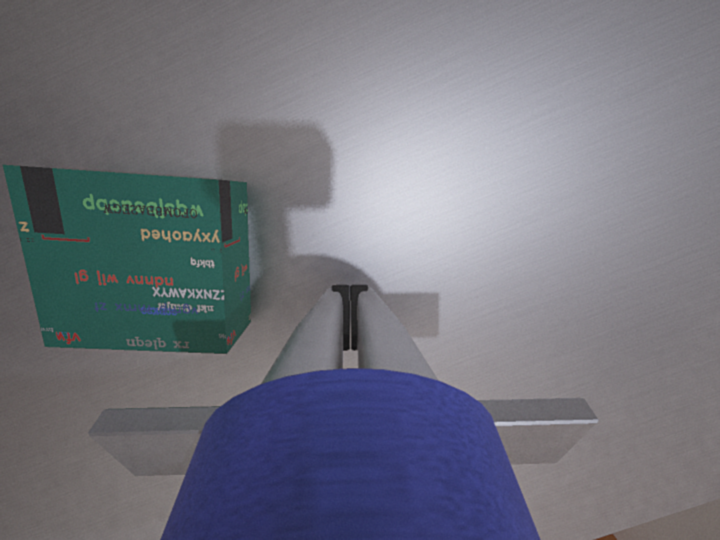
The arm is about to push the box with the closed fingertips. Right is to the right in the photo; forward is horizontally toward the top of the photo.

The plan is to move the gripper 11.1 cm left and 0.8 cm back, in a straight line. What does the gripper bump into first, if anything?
The box

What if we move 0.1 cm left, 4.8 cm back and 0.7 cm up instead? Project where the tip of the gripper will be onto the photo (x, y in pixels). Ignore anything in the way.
(348, 407)

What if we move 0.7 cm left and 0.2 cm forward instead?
(331, 286)
